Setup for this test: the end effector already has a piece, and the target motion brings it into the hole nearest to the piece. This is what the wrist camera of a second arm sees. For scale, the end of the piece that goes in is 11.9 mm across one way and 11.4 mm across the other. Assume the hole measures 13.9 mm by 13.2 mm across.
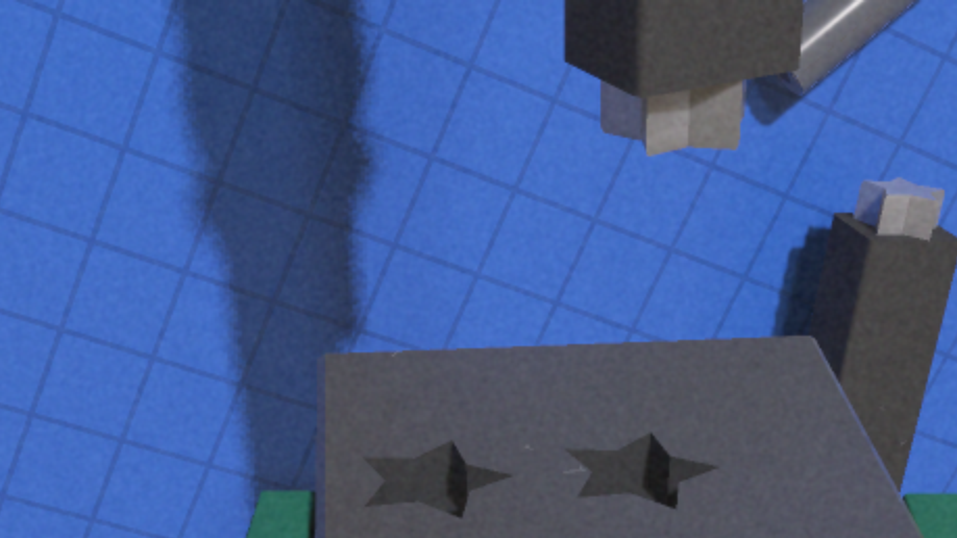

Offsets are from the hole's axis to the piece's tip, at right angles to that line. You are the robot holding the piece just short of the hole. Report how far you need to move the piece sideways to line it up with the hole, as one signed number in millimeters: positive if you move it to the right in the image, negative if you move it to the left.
-1.7 mm
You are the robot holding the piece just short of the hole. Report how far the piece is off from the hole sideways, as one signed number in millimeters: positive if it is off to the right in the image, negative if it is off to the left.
+1.7 mm
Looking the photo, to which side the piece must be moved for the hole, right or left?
Left
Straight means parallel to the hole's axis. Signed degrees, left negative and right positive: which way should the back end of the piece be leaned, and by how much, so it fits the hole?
+2°
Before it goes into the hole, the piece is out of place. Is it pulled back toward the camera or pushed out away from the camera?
Pushed out
